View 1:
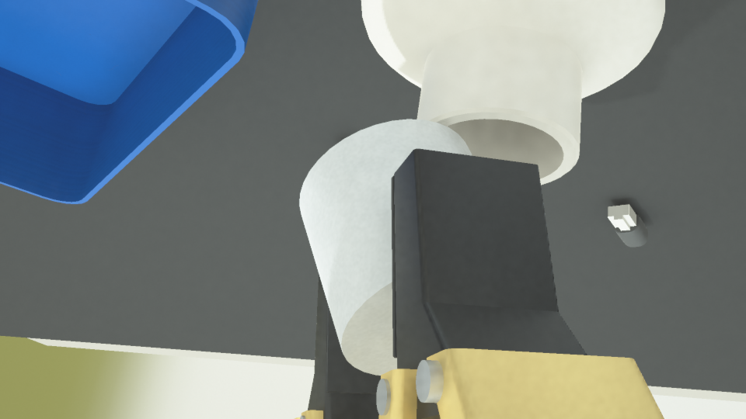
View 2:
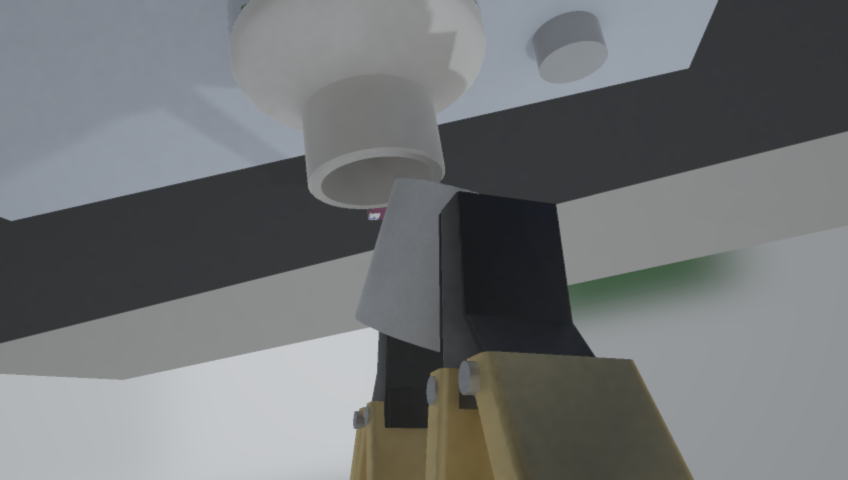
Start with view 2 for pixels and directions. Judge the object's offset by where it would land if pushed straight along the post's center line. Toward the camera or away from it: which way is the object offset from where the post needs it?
Toward
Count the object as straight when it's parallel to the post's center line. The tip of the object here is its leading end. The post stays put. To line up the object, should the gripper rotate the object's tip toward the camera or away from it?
Rotate the tip 16° away from the camera.
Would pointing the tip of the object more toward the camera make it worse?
Yes
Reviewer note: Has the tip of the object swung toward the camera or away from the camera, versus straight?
The tip has swung 16° toward the camera.
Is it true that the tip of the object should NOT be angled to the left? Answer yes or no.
no
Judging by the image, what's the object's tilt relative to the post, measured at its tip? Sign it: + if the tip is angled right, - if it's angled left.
25°
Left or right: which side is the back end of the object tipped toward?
Left
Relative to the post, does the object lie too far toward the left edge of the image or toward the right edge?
It lies too far toward the right edge.
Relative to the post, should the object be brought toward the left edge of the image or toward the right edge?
It should be brought toward the left edge.
